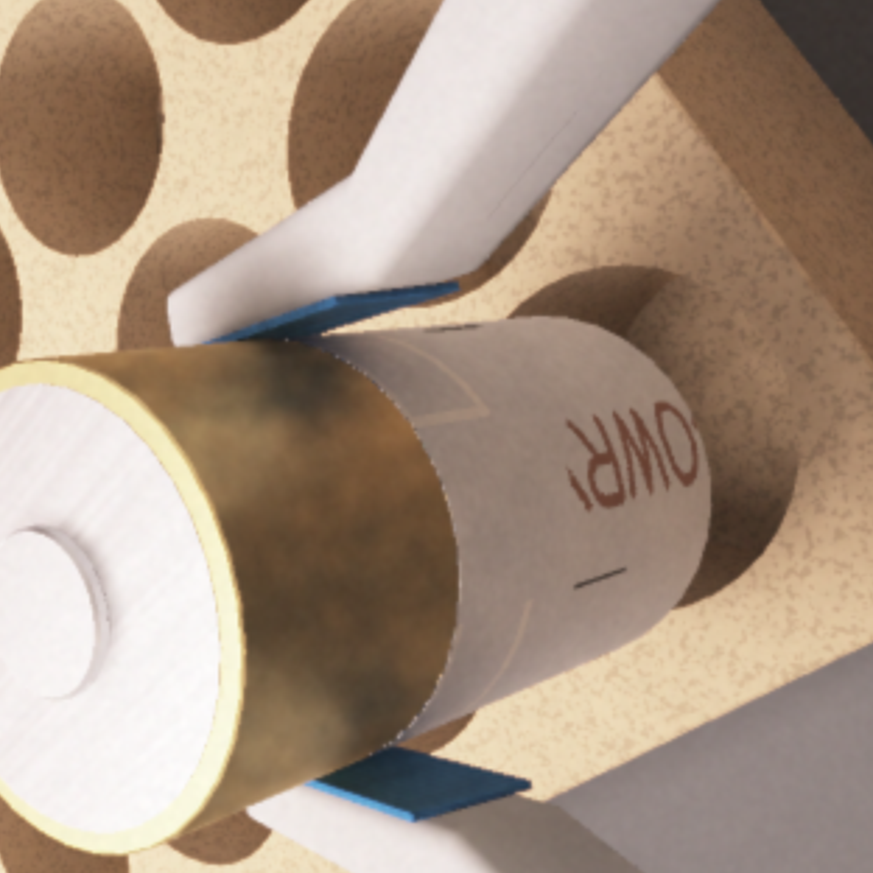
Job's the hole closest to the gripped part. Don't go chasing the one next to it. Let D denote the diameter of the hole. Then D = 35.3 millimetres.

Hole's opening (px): (615, 443)
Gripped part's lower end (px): (539, 491)
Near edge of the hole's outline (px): (790, 388)
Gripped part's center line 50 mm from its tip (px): (170, 582)
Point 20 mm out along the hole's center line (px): (508, 474)
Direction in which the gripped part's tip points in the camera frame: [0.74, -0.16, 0.66]
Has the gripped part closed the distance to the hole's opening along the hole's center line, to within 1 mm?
No
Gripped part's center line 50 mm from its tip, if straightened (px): (174, 606)
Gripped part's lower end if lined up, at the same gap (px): (550, 462)
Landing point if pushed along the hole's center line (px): (603, 470)
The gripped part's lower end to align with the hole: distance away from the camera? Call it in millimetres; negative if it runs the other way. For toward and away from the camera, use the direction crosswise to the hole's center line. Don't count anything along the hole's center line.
-2
